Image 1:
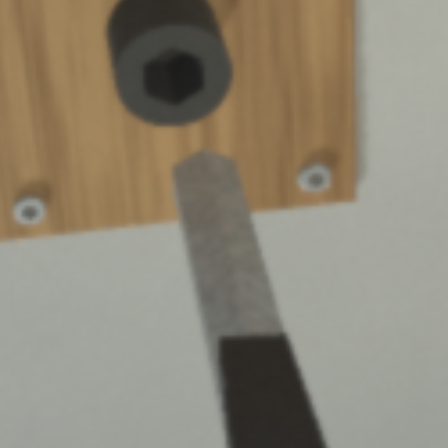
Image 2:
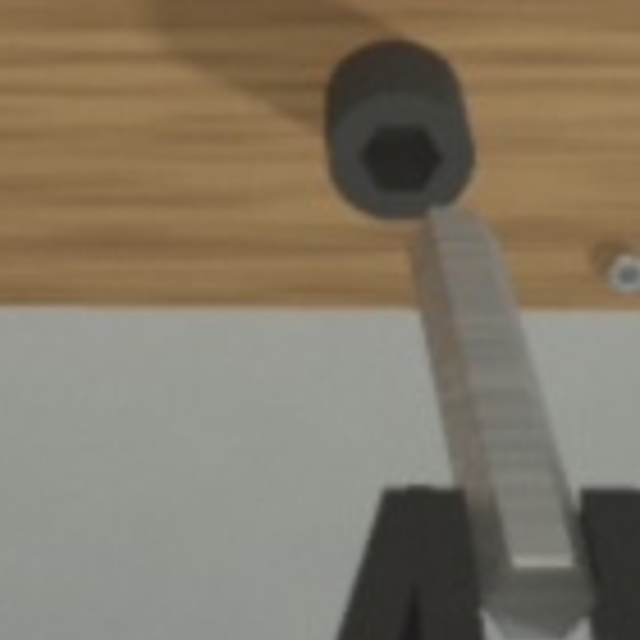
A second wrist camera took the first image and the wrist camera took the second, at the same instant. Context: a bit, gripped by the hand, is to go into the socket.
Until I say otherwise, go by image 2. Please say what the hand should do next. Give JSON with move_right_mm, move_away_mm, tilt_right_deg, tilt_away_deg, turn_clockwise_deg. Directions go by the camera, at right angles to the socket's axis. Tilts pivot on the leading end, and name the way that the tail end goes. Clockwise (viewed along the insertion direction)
{"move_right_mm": -3.1, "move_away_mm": 0.4, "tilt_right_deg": -3, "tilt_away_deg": -1, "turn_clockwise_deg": 0}
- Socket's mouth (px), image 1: (173, 76)
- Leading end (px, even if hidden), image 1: (203, 174)
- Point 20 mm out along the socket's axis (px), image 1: (205, 198)
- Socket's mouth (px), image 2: (400, 158)
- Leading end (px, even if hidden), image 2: (450, 239)
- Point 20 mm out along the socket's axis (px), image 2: (419, 306)
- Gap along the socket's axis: 12.9 mm
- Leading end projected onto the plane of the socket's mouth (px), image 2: (435, 149)
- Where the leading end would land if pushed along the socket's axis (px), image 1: (183, 99)
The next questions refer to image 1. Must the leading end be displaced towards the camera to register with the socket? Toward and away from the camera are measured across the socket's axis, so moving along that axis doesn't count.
Yes
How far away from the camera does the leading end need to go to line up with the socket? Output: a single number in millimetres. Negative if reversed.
-3.1
